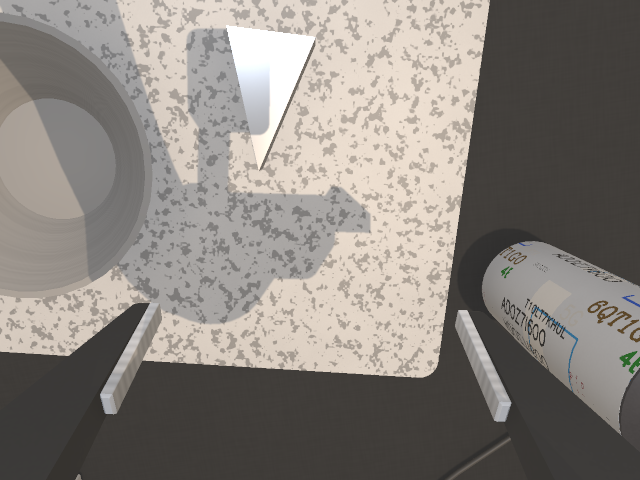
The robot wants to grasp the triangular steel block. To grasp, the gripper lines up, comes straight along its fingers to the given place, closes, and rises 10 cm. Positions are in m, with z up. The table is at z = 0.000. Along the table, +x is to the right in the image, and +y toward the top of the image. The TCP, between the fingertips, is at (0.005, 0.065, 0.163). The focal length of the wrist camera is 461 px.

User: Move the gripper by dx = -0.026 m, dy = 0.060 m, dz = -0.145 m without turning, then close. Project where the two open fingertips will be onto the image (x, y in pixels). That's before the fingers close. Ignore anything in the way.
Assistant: (193, 90) and (325, 94)

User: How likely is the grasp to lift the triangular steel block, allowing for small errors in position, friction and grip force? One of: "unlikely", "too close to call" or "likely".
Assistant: too close to call

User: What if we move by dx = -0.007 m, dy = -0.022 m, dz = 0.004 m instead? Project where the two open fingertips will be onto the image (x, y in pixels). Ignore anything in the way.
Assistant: (134, 407) and (425, 413)

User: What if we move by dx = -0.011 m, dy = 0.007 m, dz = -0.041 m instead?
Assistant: (167, 238) and (381, 244)

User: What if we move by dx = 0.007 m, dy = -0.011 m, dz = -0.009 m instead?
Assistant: (206, 340) and (471, 346)

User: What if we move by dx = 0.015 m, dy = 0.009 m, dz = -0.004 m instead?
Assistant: (229, 266) and (518, 273)
